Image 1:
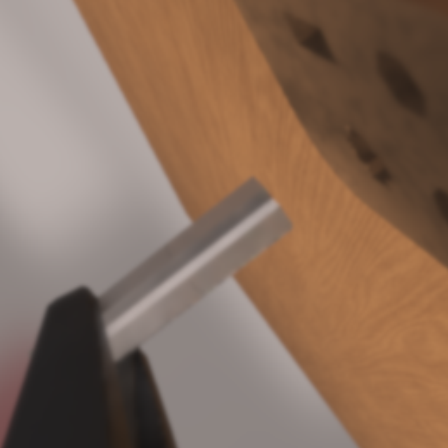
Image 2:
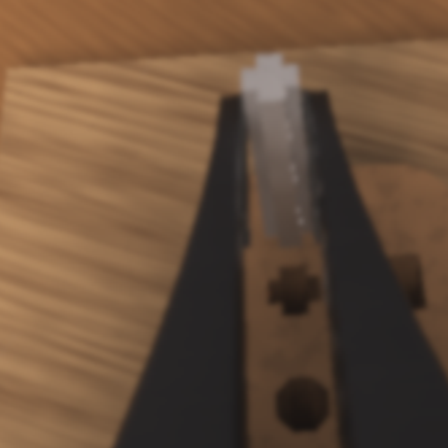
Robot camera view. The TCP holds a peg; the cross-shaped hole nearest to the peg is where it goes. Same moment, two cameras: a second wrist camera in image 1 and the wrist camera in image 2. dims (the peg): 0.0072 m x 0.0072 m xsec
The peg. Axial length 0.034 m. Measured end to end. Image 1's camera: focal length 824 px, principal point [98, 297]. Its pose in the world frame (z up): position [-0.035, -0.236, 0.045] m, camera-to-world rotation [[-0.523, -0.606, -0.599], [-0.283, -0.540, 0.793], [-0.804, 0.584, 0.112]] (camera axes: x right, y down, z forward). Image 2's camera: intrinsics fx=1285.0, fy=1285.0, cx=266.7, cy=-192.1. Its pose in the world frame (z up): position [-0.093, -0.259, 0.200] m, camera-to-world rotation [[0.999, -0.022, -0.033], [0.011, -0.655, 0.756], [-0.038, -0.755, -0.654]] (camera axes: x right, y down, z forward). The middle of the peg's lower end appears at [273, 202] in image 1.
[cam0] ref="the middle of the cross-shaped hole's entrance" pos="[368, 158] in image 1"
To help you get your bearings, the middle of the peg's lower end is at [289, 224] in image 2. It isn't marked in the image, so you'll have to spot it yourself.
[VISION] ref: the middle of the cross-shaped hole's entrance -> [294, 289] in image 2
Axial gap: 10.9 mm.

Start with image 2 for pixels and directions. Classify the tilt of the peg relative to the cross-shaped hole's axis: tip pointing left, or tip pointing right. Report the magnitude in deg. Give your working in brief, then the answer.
Tip at [289, 224]
30 mm back along its center line: [272, 98]
If it were straight, that would be at [283, 98]
The difference has a component of 11.0 px left
At about 7.73 px/mm, that's 11.0 / 7.73 = 1.4 mm
Its tail end leans asin(1.4 / 30) = 3° that way, so its tip points right
So: right, 3°

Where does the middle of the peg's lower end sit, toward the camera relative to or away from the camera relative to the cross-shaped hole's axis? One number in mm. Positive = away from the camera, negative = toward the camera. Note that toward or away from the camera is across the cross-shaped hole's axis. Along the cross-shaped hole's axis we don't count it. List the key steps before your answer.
Image 2: tip at [289, 224], cross-shaped hole at [294, 289]
Image 1: tip at [273, 202], cross-shaped hole at [368, 158]
Let g be the gap along the axis, d the offset away from image 2's camera, and s the offset to the right in image 2
s ≈ -0.2 mm
In image 2 it looks 8.8 mm out along the axis: 0.48 g + 0.88 d = 8.8
In image 1 it looks 11.4 mm out along the axis: 0.97 g + 0.19 d - 0.14 s = 11.4
Solving: g = 10.9 mm, d = 4.0 mm
So: 4.0
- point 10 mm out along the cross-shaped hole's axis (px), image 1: [294, 211]
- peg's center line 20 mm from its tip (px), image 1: [139, 305]
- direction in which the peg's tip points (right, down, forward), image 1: [0.78, -0.61, -0.14]
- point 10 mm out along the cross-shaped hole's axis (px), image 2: [292, 254]
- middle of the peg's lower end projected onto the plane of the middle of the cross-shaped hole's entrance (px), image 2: [291, 264]
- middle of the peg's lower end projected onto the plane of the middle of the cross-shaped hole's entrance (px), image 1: [350, 146]
